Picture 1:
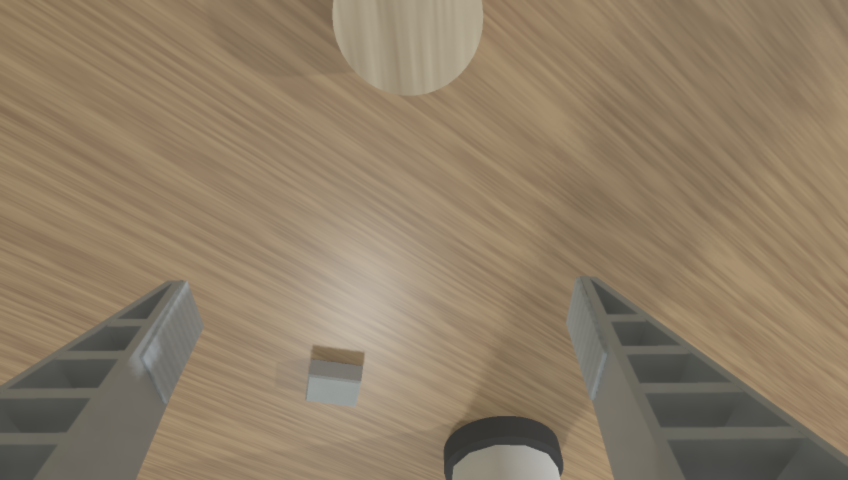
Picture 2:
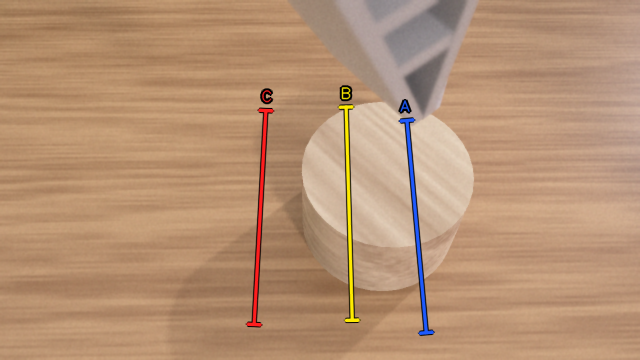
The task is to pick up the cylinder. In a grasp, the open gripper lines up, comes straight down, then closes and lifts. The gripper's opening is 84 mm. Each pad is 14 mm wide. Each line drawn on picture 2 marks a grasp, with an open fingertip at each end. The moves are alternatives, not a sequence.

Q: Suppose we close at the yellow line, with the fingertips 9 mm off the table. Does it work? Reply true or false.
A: true

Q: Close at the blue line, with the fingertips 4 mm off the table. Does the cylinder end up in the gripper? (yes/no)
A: yes
